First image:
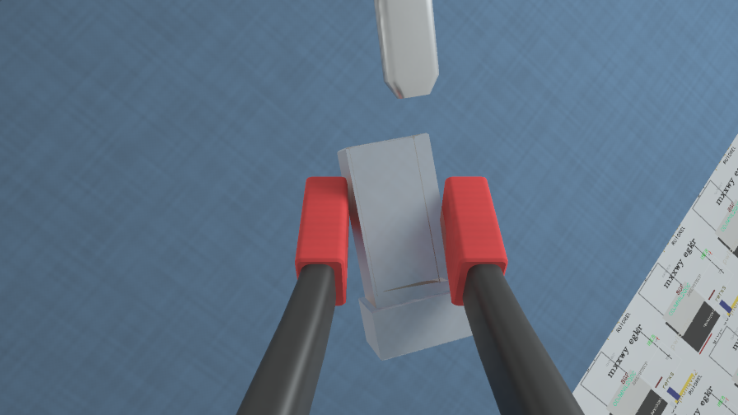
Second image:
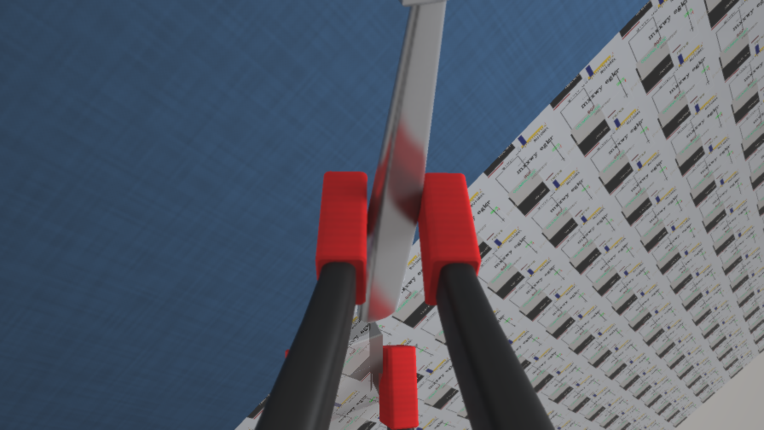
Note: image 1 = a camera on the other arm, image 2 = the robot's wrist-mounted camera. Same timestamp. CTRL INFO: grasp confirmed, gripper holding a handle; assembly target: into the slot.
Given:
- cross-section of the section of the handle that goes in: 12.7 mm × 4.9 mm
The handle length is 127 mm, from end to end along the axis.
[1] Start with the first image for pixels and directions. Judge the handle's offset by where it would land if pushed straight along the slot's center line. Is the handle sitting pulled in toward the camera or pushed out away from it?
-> Pulled in toward the camera, 2.2 mm.

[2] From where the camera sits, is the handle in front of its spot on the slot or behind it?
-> in front

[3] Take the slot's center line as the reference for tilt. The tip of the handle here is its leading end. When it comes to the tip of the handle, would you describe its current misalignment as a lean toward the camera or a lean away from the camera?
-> Away

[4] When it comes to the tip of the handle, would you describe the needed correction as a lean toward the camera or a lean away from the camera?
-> Toward

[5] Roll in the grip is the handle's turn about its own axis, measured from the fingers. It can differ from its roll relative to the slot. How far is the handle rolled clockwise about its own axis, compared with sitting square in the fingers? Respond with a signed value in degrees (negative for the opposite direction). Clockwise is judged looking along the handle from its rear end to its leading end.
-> -23

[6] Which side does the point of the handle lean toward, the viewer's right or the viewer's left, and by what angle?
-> The viewer's left, 4°

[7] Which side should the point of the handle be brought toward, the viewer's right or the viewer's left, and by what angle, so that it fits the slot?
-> The viewer's right, 4°

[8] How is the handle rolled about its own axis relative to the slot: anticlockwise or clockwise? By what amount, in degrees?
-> 0°

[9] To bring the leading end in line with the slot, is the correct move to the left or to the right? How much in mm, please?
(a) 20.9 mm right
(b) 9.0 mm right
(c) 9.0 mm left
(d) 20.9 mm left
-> c

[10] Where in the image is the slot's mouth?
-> [381, 142]

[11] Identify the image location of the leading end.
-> [413, 96]

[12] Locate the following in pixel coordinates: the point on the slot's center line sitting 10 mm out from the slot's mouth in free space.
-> [373, 98]

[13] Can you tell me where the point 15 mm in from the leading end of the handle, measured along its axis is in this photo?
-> [405, 25]

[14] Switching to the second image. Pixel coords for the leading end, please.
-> [376, 316]

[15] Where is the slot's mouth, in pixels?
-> [347, 330]

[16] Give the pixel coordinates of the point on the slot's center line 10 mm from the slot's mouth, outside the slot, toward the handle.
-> [345, 309]

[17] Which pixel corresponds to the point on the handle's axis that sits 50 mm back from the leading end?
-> [394, 211]

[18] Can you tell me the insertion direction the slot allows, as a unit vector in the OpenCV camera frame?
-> [0.00, 0.76, 0.66]

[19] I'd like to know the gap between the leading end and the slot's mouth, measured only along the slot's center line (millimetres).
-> 8.5 mm

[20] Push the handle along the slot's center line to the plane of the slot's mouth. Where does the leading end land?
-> [376, 333]

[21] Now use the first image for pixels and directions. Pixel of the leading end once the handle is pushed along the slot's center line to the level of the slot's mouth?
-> [420, 134]
